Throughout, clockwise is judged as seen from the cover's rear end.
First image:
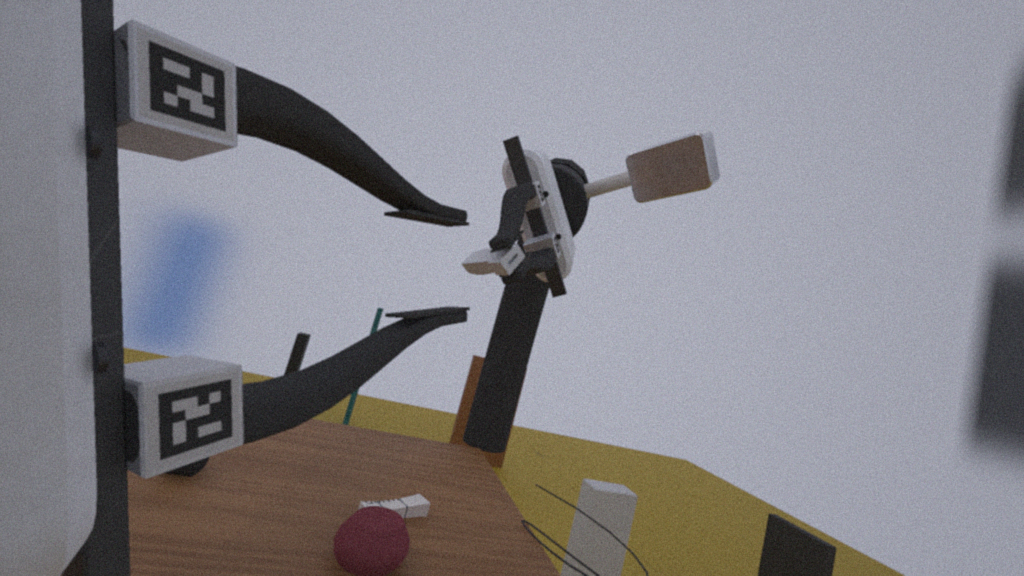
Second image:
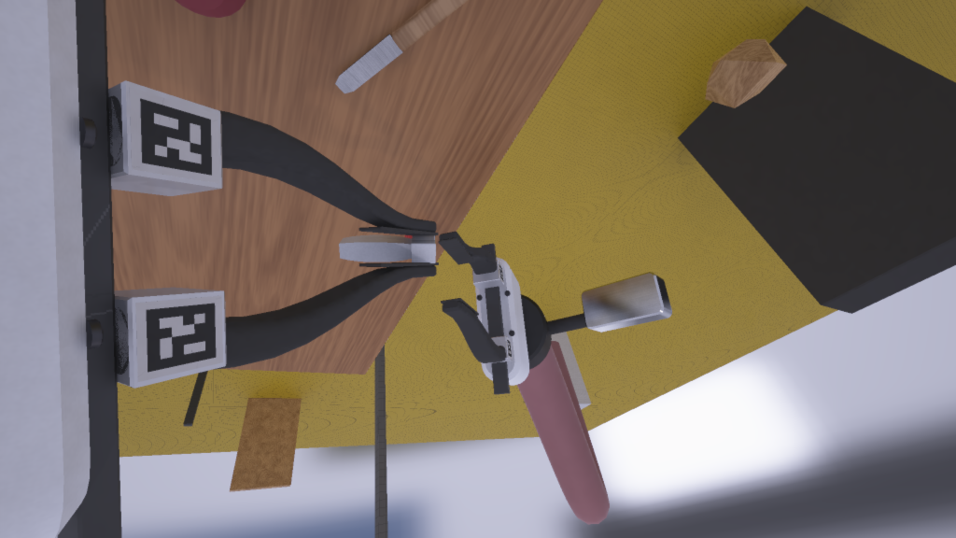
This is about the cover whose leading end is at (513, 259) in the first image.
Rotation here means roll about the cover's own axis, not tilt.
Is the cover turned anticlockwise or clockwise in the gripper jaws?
Clockwise
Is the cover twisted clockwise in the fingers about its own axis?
Yes
